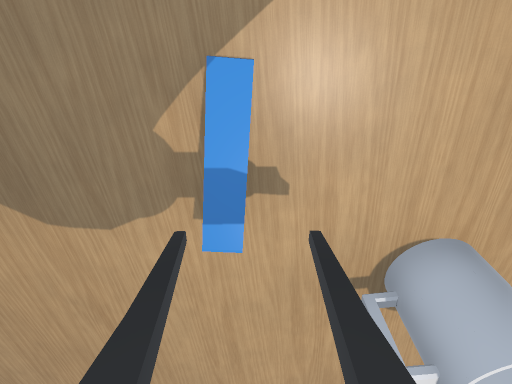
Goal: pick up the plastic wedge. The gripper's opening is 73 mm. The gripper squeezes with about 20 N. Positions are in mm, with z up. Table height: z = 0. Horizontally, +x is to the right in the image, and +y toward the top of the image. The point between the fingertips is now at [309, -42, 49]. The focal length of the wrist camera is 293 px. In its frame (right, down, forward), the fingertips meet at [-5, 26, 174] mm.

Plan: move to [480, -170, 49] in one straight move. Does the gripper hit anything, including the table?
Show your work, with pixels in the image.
Path of the gripper's tip: [248, 235] to [457, 353]
Height above the table: 49 mm to 49 mm
After 100 mm, a finger hits the mug at [476, 379].
Answer: Yes.

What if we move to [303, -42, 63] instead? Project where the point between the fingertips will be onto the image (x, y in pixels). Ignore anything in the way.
[236, 250]

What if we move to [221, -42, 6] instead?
[125, 198]

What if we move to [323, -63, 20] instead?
[268, 232]

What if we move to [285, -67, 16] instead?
[215, 232]
